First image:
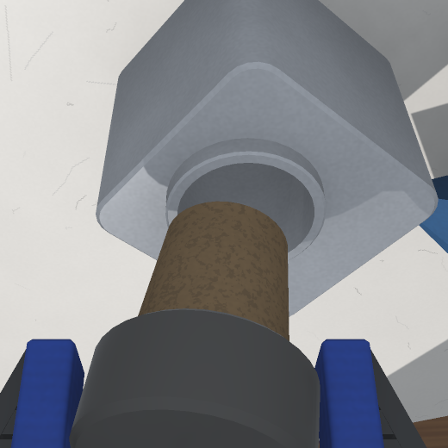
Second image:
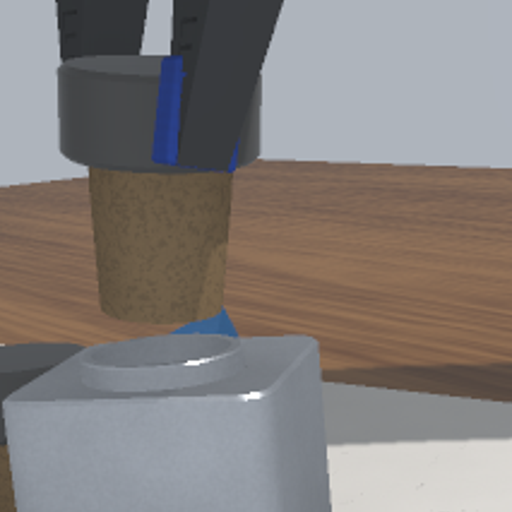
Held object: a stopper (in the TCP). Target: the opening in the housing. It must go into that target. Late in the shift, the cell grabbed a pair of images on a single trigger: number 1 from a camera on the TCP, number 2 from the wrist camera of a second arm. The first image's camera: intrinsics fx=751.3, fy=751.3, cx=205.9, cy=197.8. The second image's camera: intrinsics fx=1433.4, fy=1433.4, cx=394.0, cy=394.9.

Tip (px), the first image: [226, 245]
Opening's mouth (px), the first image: [245, 216]
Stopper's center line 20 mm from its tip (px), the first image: [209, 349]
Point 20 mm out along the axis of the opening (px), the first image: [251, 308]
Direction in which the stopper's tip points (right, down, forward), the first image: [0.14, -0.68, 0.72]
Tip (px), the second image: [161, 307]
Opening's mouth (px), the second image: [162, 349]
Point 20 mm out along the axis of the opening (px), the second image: [149, 228]
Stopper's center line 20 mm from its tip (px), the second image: [161, 184]
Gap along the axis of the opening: 7.5 mm
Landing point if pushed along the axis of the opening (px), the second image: [166, 353]
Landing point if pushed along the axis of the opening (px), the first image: [225, 214]

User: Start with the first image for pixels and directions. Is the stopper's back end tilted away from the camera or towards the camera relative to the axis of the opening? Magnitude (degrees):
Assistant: 2.2 deg away

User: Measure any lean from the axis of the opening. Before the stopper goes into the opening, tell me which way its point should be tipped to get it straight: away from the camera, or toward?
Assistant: Away

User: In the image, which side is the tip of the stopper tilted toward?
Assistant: Right

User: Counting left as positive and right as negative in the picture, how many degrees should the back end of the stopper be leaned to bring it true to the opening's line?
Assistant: -7.9°

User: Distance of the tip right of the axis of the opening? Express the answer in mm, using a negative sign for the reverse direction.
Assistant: -3.3

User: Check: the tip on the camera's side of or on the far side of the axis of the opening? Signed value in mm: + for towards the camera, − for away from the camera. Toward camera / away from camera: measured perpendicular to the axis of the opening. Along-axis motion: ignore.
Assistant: +0.8

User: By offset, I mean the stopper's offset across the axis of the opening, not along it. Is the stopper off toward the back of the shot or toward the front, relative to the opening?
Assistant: Toward the front
